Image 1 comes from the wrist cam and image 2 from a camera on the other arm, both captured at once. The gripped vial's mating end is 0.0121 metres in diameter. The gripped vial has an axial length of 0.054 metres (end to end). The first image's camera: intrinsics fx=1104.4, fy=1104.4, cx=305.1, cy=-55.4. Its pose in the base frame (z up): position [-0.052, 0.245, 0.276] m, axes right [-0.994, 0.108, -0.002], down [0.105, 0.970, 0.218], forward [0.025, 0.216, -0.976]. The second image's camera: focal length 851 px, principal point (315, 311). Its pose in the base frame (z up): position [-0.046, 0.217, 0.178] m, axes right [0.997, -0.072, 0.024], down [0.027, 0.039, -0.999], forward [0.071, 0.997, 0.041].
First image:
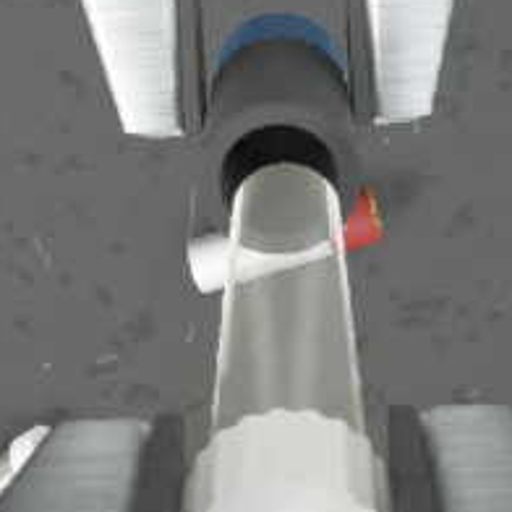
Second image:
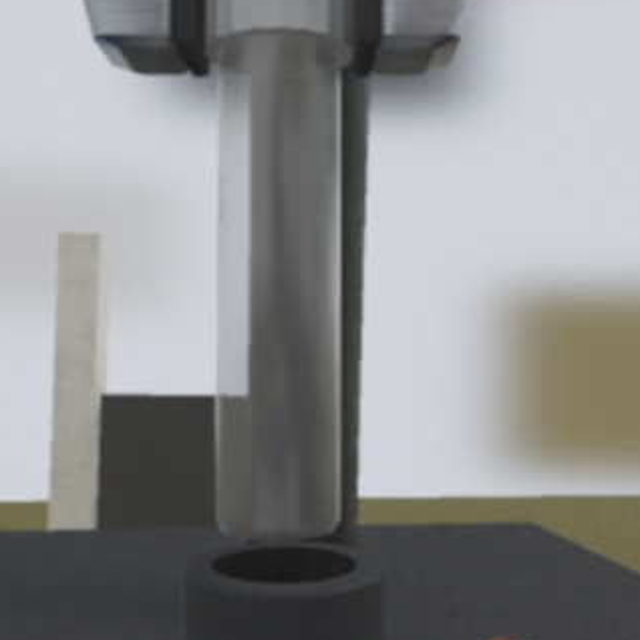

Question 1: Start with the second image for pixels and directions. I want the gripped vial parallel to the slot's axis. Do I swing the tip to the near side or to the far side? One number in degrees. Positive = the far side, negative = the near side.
0

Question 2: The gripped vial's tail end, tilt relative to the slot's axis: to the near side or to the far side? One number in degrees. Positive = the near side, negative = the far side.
0

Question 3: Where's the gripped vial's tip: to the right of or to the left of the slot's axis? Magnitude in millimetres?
1 mm left

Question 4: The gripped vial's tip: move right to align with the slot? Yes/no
Yes

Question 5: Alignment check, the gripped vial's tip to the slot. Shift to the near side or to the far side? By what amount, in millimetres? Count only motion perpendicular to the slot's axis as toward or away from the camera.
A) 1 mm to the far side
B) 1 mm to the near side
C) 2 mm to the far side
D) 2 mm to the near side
D

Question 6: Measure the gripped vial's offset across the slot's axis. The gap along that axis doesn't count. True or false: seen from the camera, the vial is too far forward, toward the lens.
False
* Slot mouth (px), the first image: (278, 180)
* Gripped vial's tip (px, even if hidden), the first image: (286, 209)
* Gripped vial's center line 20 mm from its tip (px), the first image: (286, 303)
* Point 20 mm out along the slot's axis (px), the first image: (278, 266)
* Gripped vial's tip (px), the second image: (278, 528)
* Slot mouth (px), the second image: (284, 563)
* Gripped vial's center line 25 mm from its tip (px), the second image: (278, 272)
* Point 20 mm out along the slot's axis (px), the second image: (285, 352)
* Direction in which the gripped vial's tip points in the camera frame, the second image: [0.00, 1.00, -0.04]
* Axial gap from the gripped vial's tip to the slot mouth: 3 mm
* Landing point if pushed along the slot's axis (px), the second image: (278, 557)
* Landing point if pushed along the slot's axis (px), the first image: (285, 198)

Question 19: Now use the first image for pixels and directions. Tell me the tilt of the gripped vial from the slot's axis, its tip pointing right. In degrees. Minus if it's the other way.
0
